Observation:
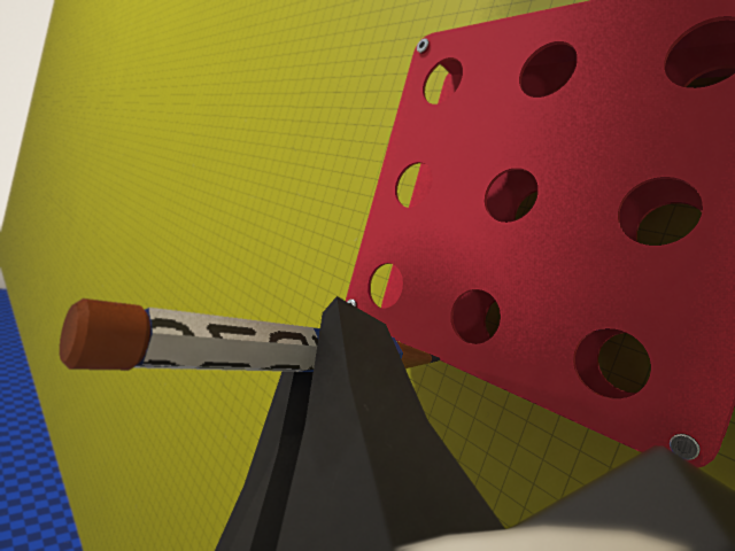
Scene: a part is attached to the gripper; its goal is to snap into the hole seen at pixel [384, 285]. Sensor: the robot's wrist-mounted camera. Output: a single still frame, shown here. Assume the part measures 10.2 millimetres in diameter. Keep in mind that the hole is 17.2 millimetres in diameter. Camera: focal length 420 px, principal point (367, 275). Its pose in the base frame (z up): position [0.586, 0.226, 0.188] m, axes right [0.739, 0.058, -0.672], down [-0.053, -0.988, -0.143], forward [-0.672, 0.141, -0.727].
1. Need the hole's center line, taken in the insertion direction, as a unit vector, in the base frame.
[0.00, 0.00, -1.00]
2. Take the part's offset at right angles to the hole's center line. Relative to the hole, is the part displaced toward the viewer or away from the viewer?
Toward the viewer
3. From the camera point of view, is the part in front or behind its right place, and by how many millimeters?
In front, 32.0 mm
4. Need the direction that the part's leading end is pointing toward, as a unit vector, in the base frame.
[0.01, -0.04, -1.00]
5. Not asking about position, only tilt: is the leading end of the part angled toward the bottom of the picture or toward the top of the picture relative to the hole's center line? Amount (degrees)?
2 degrees down
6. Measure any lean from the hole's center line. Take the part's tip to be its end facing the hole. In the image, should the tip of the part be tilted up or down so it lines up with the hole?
up
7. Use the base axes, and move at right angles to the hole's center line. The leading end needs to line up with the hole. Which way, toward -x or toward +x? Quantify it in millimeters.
30.2 mm -x
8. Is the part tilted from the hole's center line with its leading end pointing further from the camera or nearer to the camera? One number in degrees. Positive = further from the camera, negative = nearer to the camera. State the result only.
-1
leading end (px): (438, 359)
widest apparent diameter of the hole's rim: 46 px
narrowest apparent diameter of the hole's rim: 34 px
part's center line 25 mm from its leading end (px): (386, 355)
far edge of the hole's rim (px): (368, 284)
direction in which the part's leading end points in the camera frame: [0.67, 0.18, 0.72]
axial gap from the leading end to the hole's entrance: 8.4 mm
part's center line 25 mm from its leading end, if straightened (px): (386, 359)
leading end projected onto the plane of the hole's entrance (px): (453, 359)
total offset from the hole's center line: 39.1 mm
